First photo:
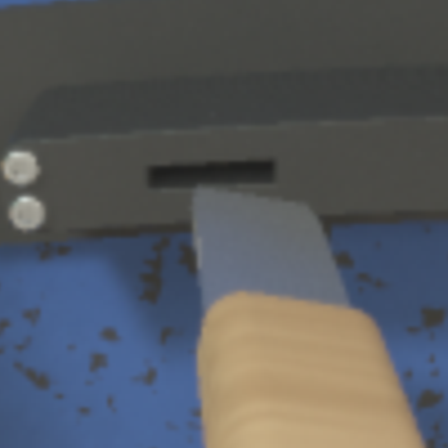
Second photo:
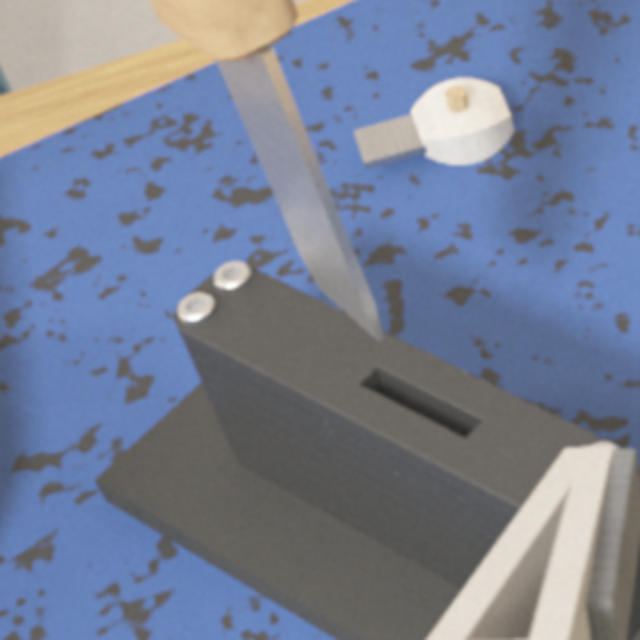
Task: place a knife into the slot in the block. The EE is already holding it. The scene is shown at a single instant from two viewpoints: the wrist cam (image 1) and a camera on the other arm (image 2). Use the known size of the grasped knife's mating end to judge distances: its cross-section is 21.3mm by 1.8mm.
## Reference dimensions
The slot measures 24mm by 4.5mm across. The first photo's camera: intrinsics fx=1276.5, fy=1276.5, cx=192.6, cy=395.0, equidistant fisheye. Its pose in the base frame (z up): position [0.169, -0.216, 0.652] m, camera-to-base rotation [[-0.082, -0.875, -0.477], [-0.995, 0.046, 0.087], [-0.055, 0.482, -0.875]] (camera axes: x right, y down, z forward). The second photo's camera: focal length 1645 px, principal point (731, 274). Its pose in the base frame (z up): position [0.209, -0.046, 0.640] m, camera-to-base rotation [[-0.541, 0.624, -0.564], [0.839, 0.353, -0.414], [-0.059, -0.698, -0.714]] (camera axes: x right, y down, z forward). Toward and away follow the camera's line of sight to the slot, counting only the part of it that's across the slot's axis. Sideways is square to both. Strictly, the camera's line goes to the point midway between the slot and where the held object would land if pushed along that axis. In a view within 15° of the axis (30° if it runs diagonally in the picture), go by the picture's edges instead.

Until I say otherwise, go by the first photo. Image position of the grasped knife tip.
(251, 197)

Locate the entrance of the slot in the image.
(211, 175)

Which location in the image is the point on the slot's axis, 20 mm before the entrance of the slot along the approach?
(206, 212)

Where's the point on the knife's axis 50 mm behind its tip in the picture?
(281, 320)

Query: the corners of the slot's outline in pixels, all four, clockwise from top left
(146, 167), (275, 160), (276, 183), (149, 190)

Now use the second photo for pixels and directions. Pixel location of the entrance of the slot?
(420, 400)

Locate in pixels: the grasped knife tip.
(350, 313)

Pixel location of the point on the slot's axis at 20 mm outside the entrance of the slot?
(396, 321)

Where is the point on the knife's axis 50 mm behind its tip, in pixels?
(248, 66)

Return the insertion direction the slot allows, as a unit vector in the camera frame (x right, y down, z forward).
[0.06, 0.70, 0.71]

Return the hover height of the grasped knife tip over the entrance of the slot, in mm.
20.1 mm

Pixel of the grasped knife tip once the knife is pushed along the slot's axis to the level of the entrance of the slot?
(376, 392)

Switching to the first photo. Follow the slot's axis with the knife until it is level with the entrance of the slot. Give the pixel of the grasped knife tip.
(252, 161)

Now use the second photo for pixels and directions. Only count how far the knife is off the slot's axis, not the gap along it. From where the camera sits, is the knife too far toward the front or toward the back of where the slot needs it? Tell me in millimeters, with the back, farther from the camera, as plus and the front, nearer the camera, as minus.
+4.9 mm

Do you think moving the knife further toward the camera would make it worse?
No

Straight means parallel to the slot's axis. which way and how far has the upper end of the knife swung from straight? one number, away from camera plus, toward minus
+4°

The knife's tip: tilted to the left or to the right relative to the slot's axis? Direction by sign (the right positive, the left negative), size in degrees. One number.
+3

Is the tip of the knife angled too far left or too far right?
Too far right

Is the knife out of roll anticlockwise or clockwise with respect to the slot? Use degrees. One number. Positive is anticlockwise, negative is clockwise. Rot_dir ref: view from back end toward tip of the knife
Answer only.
-15

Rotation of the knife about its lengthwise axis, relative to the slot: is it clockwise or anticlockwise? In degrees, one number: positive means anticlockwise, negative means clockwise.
-15
